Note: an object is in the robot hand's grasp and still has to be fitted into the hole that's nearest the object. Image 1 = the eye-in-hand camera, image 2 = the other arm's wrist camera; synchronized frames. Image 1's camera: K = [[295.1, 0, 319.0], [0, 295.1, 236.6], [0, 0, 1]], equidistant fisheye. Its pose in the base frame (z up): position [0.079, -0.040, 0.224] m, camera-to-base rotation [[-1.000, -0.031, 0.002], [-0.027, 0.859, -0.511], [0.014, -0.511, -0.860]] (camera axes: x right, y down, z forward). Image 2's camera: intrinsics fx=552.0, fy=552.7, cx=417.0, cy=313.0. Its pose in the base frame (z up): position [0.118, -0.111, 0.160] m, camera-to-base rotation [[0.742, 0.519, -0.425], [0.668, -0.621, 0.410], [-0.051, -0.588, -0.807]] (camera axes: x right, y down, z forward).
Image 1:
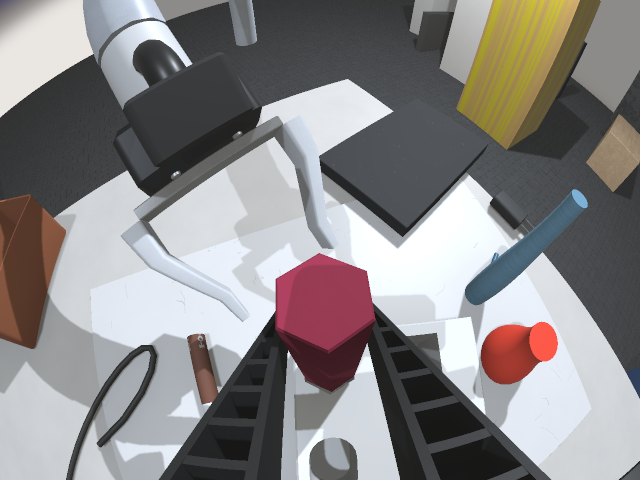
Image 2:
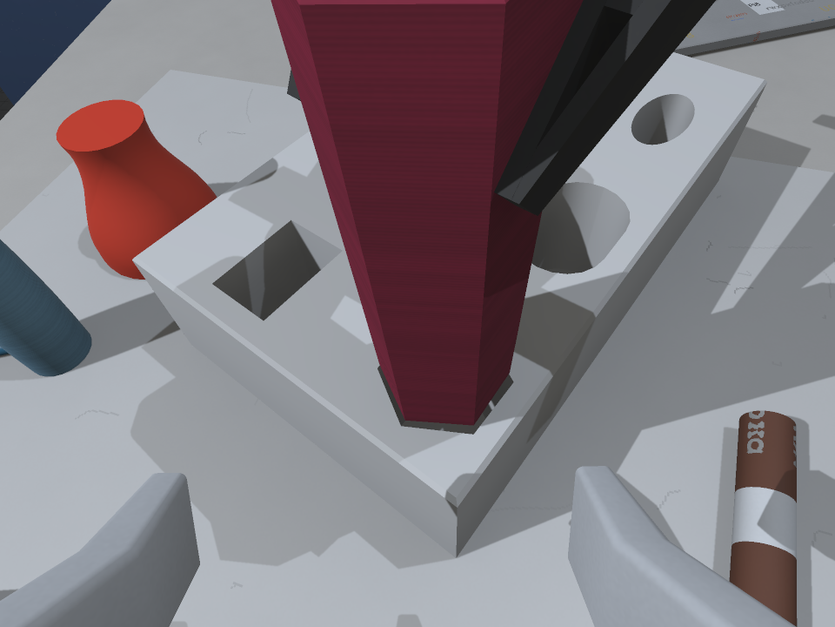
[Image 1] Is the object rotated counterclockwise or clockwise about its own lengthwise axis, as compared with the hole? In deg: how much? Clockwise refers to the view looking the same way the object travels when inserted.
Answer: Counterclockwise, 2°

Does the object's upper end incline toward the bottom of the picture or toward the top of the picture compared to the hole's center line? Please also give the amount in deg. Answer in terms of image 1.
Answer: Up, 5°

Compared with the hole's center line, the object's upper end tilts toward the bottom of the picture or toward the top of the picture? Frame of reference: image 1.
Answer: Up

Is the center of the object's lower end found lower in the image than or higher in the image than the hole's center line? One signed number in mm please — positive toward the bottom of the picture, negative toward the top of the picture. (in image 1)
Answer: -0.2

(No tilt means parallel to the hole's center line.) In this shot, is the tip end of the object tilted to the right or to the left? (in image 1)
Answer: It's tilted to the right.

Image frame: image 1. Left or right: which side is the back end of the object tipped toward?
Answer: Left

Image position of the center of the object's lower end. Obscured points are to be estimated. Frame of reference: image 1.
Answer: [329, 366]

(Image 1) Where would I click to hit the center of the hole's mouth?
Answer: [329, 366]

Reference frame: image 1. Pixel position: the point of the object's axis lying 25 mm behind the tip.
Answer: [328, 357]

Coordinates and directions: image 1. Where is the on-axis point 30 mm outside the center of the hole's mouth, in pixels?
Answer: [331, 361]

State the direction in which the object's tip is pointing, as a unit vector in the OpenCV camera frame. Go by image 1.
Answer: [0.05, 0.59, 0.81]

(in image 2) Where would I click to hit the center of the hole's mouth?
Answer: [444, 375]

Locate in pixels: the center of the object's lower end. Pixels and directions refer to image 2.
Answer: [443, 369]

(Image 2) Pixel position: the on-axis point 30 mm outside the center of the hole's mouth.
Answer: [442, 304]

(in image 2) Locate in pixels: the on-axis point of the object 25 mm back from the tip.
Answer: [441, 321]

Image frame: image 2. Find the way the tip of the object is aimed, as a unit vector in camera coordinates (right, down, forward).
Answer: [0.06, 0.49, 0.87]

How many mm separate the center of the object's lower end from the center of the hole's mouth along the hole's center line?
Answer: 3.1 mm

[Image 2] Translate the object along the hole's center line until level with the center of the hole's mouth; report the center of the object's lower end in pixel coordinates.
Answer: [443, 375]

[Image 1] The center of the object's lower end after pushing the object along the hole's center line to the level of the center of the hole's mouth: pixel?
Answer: [329, 366]

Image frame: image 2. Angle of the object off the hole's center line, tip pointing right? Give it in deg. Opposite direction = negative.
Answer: 1
